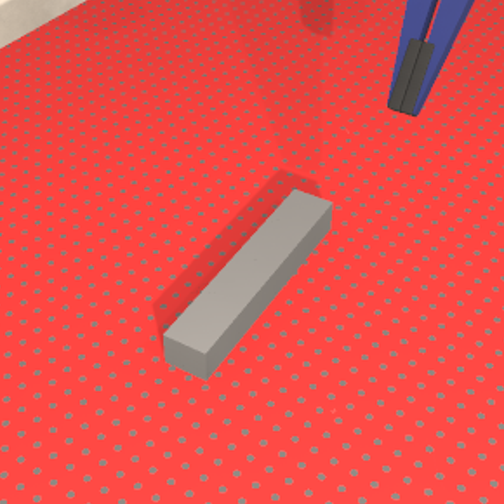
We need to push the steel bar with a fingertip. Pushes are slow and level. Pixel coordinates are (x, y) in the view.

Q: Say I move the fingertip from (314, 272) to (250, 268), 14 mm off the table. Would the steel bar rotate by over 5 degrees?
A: Yes.
